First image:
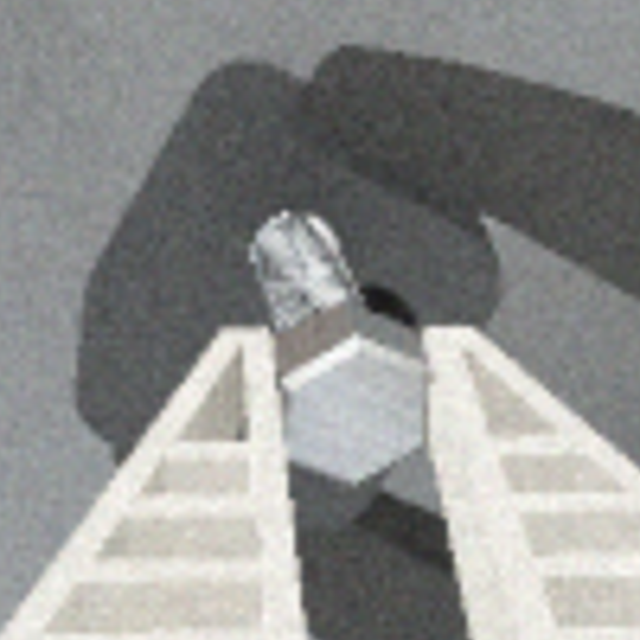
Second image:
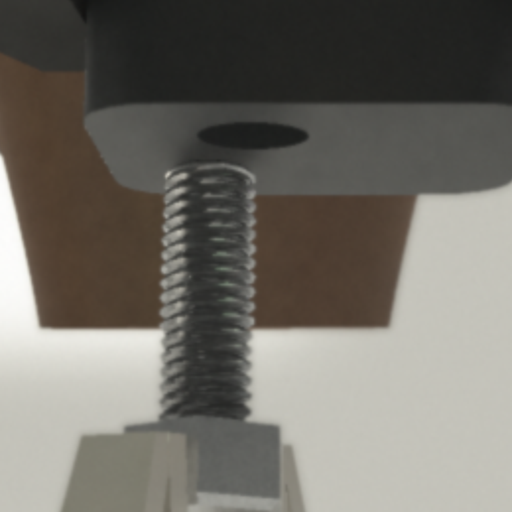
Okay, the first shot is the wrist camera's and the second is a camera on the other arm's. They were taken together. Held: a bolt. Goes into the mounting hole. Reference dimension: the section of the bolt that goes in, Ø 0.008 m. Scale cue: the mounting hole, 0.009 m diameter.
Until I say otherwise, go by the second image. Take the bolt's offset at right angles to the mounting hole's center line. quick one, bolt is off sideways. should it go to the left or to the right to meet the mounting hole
to the right
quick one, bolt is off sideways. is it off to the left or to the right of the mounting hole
to the left
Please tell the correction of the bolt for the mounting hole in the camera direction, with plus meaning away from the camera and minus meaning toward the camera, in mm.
-11 mm
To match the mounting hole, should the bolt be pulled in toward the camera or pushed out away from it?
Pulled in
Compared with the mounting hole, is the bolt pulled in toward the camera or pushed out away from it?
Pushed out
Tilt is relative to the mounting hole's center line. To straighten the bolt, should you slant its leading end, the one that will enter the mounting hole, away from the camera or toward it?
toward
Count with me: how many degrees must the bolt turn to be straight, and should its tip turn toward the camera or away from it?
8 degrees, toward the camera.
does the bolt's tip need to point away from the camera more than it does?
no
